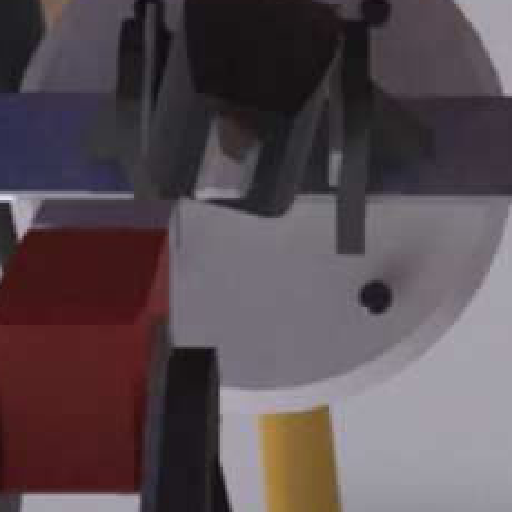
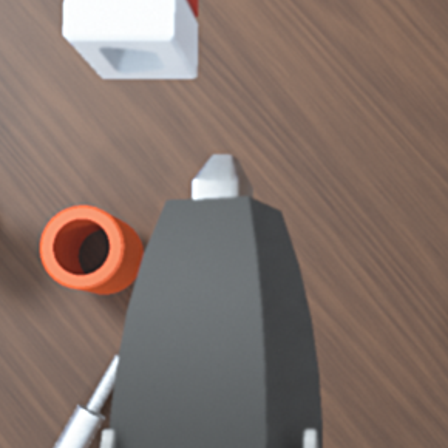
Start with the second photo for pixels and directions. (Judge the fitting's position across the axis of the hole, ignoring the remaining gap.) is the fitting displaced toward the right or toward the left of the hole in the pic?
toward the right

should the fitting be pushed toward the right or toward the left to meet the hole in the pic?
toward the left

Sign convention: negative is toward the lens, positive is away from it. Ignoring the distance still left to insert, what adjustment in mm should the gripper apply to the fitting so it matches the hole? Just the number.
-5

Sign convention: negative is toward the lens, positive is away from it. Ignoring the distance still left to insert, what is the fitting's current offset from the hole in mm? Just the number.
5
